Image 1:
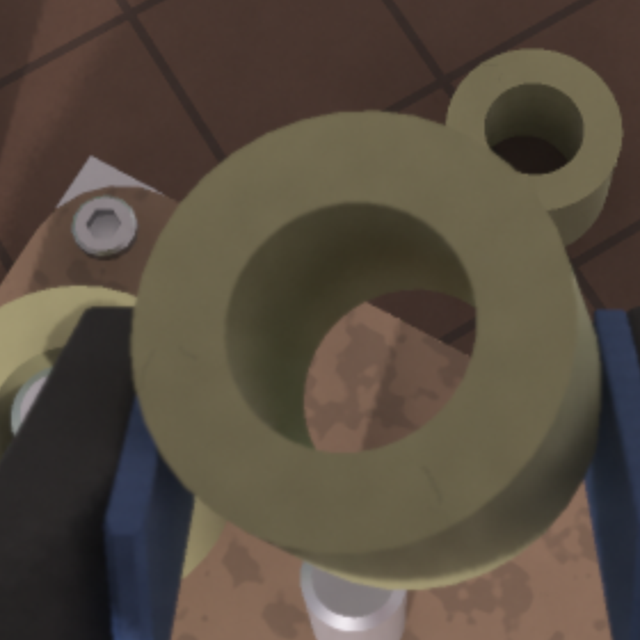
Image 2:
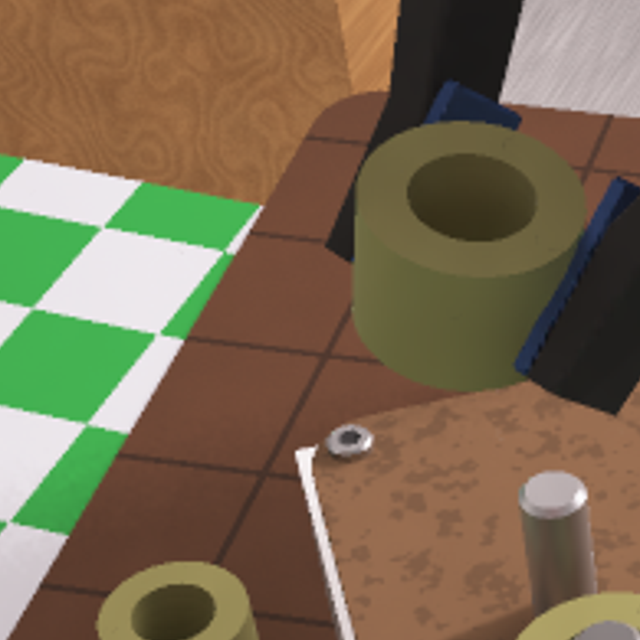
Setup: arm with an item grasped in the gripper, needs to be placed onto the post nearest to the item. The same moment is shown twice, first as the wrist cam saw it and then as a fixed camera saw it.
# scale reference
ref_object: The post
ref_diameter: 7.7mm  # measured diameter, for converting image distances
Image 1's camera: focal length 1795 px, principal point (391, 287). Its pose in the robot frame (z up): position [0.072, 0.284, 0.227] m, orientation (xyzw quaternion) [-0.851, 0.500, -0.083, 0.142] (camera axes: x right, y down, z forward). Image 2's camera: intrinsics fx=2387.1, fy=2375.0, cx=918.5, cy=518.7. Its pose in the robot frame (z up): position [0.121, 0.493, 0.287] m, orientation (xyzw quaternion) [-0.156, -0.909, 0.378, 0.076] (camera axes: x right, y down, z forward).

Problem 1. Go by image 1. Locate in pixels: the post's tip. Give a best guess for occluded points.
(353, 575)
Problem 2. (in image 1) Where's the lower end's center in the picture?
(410, 395)
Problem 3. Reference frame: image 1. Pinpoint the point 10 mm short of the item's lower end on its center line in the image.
(376, 356)
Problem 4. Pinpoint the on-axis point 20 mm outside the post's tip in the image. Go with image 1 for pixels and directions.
(347, 518)
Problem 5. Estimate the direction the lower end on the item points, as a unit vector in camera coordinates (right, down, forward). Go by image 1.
[0.19, 0.26, 0.94]
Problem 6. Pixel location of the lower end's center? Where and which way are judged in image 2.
(462, 314)
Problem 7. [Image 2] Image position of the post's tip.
(551, 489)
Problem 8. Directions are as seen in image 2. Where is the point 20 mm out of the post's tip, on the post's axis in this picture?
(535, 356)
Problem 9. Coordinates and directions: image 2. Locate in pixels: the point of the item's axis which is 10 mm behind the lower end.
(468, 245)
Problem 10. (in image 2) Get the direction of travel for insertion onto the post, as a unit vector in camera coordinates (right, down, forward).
[-0.02, 0.71, 0.70]
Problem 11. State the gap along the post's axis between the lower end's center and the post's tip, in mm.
27.3
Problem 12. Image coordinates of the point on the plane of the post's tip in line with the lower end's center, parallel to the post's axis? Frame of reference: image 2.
(490, 500)
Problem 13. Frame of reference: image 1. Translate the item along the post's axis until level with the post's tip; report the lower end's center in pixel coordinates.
(406, 495)
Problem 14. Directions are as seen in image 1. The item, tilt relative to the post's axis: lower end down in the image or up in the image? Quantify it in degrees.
3° up
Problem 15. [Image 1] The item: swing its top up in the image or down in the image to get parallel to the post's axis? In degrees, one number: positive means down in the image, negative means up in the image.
-3
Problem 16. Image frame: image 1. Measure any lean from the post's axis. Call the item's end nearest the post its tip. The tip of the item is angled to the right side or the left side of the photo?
It is angled to the right side.
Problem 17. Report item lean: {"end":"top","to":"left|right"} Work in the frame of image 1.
{"end":"top","to":"left"}
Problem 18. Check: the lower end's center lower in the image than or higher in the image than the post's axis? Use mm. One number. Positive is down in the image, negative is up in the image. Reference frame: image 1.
-5.8
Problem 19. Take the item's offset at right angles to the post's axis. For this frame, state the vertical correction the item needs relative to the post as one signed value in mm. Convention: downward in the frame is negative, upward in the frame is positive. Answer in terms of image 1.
-5.8 mm
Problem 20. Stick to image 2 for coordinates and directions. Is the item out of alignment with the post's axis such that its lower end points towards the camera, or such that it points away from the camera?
away
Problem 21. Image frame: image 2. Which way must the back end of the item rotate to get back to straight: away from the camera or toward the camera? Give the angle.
Away from the camera, 7°
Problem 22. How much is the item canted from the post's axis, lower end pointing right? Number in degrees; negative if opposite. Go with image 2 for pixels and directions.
-9
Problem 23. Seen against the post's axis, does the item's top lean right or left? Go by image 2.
right
